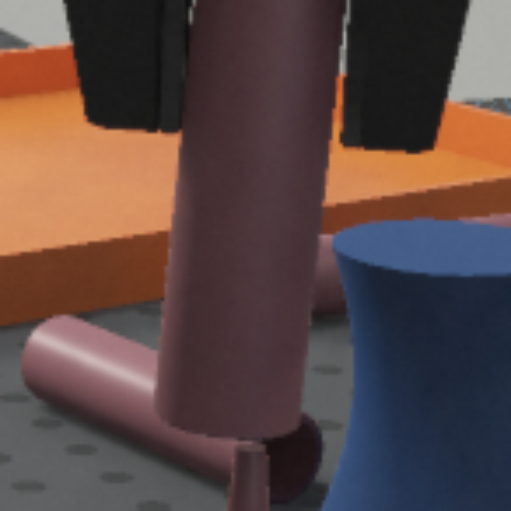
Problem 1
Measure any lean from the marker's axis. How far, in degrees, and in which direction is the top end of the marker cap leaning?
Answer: 4° to the right
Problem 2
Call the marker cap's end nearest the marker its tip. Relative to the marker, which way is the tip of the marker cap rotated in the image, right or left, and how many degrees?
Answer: Left, 4 degrees
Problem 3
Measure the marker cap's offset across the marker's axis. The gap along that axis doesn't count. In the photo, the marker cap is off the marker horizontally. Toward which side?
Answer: The left side
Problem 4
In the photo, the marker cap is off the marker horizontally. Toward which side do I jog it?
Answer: The right side
